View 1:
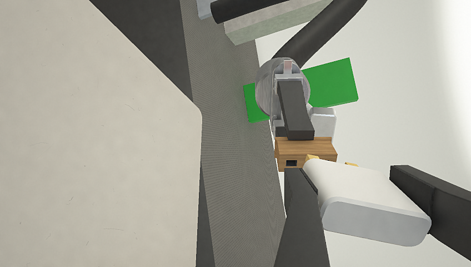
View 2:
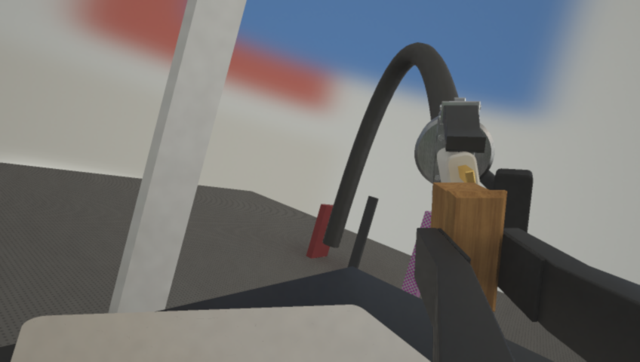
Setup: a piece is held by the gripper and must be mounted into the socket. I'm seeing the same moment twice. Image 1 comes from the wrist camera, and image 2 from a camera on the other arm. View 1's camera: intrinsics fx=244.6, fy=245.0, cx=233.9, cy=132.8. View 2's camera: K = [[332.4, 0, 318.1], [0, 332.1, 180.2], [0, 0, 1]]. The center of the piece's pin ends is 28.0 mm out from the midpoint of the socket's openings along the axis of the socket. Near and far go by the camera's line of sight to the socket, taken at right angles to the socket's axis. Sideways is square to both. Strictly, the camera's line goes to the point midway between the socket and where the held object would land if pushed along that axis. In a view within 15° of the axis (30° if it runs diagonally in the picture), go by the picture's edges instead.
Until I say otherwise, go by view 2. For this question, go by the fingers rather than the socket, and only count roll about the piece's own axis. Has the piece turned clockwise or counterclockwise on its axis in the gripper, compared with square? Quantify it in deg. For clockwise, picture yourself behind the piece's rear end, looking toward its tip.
clockwise, 13°
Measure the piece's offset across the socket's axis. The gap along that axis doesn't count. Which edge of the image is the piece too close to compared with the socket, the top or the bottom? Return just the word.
top
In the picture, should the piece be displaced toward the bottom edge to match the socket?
Yes
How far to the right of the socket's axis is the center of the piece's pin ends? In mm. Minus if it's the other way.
21
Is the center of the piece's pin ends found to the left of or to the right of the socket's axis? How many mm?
right, 21 mm
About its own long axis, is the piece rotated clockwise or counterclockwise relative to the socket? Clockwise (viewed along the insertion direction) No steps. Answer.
clockwise
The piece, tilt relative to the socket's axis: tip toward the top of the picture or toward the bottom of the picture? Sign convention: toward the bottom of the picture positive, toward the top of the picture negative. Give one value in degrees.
1
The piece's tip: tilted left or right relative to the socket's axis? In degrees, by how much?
left, 9°
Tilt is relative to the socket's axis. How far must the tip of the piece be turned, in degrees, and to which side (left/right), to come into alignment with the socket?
9 degrees, right
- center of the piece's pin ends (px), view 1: [330, 161]
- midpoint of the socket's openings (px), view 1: [307, 163]
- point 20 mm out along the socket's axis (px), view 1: [313, 181]
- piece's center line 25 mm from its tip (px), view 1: [346, 184]
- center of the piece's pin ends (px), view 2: [474, 199]
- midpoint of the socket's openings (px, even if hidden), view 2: [449, 230]
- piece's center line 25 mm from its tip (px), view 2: [462, 188]
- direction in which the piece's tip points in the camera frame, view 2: [-0.20, 0.20, -0.96]
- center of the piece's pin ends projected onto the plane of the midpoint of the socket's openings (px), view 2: [504, 217]
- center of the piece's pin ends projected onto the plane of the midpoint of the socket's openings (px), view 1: [318, 137]
